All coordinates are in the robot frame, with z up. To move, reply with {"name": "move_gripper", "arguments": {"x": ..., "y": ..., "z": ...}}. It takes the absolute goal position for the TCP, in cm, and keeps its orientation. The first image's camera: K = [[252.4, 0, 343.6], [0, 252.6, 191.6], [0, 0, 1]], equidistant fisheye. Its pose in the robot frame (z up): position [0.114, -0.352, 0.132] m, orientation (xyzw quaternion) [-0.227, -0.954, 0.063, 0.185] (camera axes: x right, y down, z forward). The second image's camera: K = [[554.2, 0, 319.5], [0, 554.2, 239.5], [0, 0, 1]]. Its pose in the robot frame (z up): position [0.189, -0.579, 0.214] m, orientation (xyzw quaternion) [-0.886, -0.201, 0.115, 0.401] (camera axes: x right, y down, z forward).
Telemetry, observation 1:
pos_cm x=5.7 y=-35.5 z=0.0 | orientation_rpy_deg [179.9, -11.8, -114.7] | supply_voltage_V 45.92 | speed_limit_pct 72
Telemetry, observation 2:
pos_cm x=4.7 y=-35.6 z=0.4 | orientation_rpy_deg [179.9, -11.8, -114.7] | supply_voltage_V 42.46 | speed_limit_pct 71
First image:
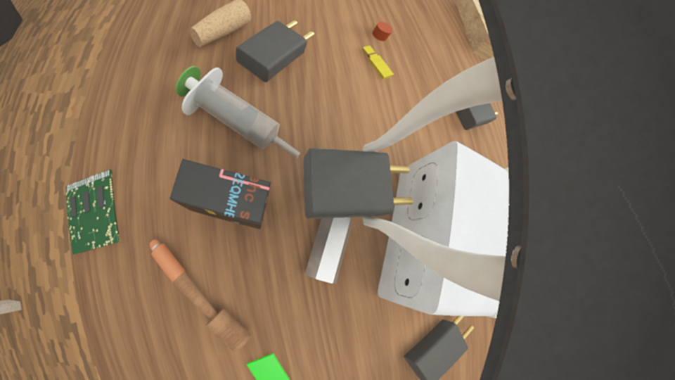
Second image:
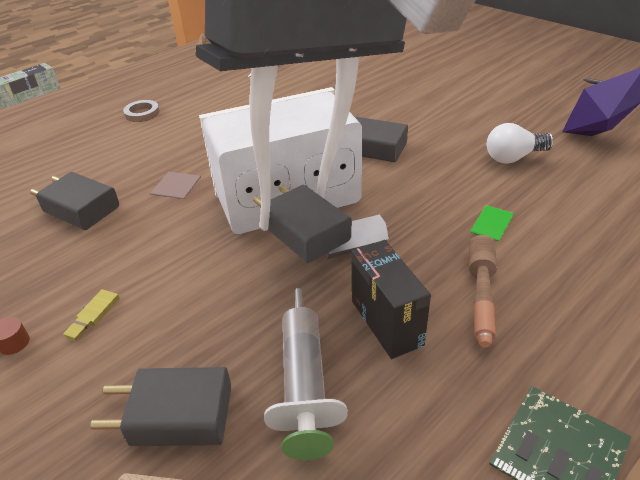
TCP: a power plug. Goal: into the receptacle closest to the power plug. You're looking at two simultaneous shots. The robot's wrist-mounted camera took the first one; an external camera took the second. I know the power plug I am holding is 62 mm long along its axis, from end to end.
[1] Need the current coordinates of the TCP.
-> x=4.7 y=-35.6 z=0.4
